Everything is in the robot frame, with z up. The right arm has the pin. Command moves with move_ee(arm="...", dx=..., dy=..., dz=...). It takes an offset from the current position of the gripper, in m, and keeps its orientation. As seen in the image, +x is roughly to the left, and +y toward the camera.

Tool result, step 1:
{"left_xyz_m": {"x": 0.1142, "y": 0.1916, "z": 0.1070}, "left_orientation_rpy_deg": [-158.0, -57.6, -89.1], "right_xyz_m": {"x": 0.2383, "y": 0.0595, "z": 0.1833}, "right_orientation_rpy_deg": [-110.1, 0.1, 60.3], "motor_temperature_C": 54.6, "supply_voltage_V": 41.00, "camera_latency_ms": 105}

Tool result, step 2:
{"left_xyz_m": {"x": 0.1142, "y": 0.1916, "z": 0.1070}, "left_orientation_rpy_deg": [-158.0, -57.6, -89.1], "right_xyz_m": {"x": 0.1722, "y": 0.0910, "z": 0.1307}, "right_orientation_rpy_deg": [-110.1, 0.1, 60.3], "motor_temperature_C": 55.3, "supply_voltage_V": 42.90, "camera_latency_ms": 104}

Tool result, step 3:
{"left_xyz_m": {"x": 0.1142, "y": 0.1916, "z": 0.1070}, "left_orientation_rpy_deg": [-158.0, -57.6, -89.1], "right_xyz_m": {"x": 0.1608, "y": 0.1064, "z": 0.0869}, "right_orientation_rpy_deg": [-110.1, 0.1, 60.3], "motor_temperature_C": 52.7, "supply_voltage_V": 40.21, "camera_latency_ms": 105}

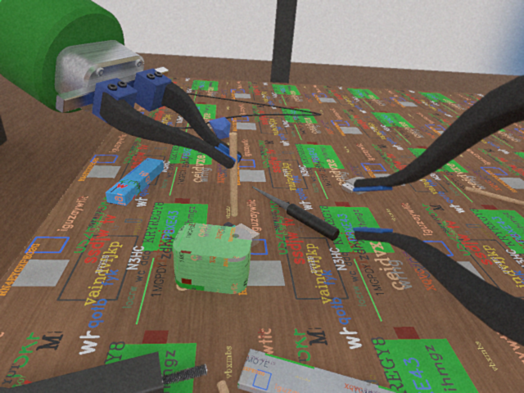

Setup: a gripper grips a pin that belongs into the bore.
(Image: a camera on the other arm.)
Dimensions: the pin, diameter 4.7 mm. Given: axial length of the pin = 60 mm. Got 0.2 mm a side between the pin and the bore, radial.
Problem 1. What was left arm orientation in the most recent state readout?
[-158.0, -57.6, -89.1]
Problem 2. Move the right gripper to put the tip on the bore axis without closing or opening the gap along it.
move_ee(arm="right", dx=-0.0013, dy=0.0025, dz=0.0000)
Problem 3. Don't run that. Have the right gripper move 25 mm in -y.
move_ee(arm="right", dx=0.0000, dy=-0.0250, dz=0.0000)
